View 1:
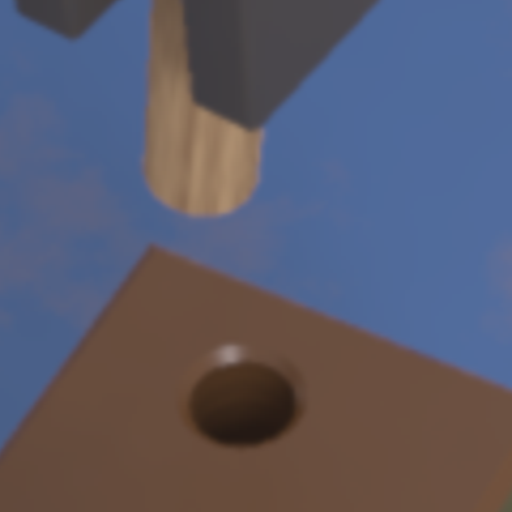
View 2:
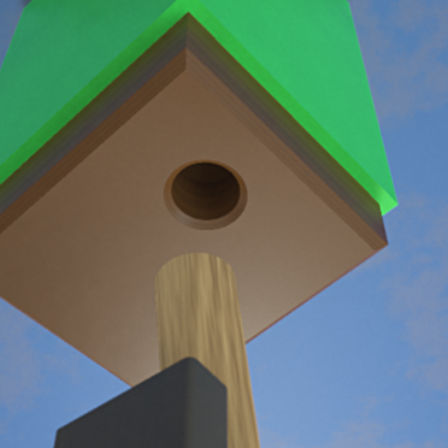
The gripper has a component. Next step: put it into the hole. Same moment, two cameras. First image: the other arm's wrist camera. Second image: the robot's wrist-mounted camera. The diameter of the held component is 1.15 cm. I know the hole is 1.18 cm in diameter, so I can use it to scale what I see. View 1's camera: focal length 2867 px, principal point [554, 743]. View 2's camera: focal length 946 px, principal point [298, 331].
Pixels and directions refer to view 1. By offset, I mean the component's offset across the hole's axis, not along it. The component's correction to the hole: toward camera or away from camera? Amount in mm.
Toward camera, 5.1 mm.
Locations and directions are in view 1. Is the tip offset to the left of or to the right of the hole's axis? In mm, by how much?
left, 2.3 mm
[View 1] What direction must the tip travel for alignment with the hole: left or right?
right
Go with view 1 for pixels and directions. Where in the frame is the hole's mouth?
[242, 396]
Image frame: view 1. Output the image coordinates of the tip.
[200, 175]
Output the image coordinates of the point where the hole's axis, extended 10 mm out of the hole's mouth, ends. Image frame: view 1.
[237, 338]
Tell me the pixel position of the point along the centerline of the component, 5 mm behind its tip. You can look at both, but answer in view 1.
[203, 142]
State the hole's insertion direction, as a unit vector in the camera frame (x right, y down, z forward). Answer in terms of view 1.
[-0.04, 0.51, 0.86]
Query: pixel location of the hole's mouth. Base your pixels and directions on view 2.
[205, 195]
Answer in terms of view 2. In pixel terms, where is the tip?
[195, 280]
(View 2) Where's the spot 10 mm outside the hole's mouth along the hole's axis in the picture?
[204, 230]
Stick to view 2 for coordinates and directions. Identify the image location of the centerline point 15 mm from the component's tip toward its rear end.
[203, 357]
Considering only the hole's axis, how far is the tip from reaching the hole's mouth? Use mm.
29.9 mm
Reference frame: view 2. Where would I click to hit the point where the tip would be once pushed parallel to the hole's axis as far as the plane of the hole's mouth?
[199, 167]
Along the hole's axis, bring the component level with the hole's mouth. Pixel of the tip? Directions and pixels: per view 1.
[217, 361]
